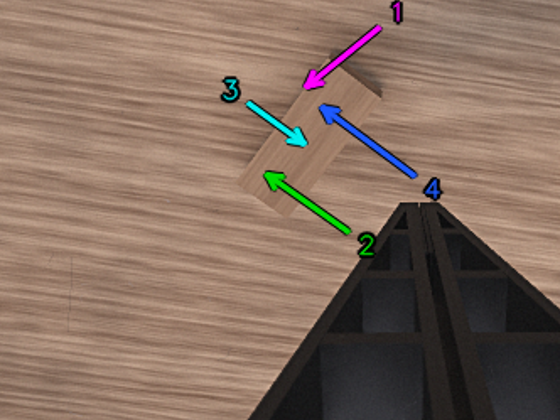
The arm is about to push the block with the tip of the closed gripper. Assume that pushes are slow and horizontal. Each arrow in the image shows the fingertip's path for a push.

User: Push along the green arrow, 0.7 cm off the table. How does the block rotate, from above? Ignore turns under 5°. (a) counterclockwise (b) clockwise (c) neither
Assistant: b
